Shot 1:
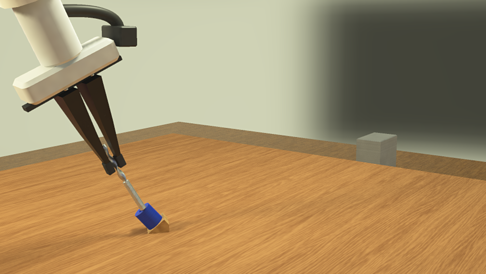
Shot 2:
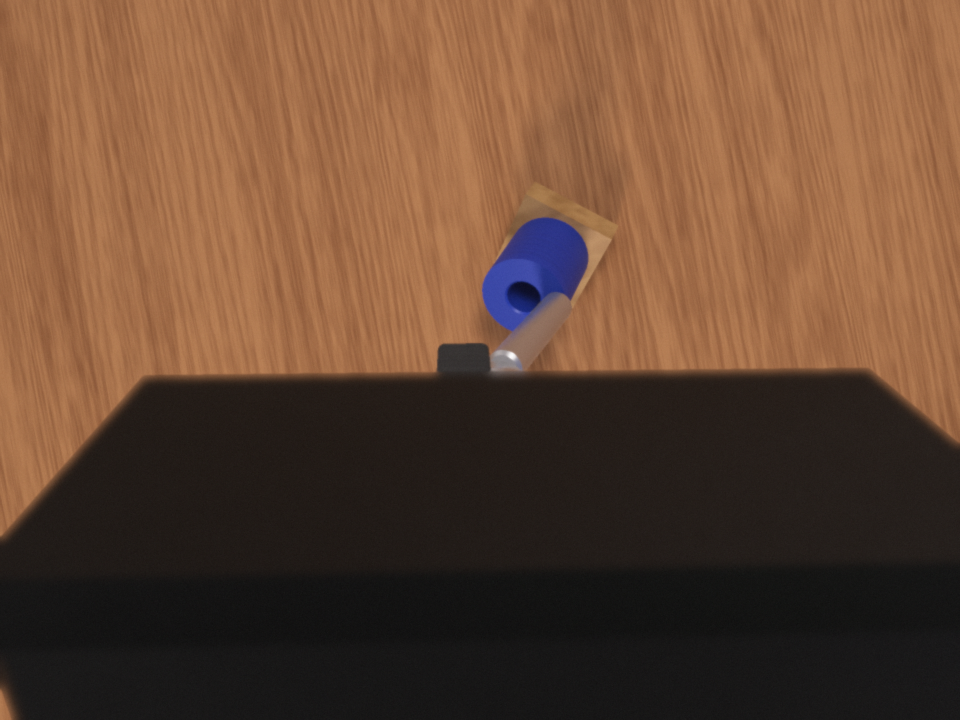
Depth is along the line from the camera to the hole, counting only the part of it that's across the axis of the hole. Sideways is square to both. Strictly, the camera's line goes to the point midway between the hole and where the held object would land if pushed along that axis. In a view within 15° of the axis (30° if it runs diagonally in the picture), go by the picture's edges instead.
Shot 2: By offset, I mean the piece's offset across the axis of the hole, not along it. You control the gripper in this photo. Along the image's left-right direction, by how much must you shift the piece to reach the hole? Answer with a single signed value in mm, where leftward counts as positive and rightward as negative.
+9.0 mm
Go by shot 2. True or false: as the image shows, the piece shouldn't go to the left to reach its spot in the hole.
False
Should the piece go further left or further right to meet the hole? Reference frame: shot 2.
left
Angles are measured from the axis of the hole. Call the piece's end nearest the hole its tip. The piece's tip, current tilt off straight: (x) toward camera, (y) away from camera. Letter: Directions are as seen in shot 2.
y
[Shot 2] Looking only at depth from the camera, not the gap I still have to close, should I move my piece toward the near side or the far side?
Toward the far side.
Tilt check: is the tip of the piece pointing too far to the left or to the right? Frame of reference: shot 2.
right
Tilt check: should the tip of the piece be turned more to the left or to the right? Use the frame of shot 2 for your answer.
left
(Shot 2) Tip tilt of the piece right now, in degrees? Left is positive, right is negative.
-6°
